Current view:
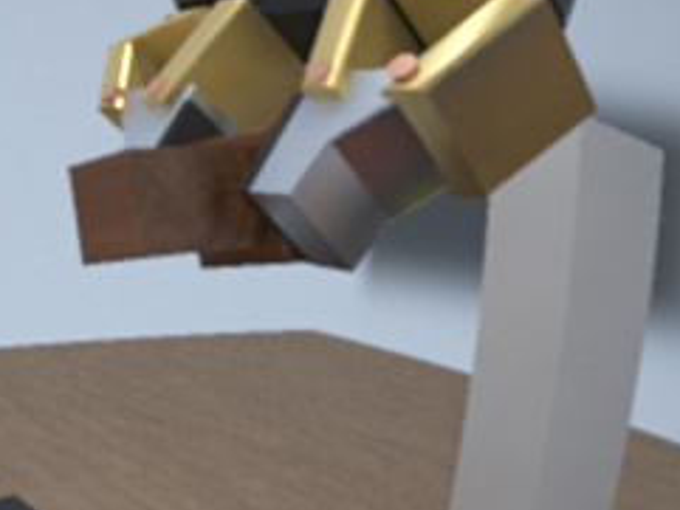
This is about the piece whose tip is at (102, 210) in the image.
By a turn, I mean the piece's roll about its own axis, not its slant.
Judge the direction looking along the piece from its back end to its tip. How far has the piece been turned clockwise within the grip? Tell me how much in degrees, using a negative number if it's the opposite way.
+8.9

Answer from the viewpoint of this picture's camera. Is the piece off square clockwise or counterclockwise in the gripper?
counterclockwise

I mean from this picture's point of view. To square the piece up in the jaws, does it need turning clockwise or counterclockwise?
clockwise
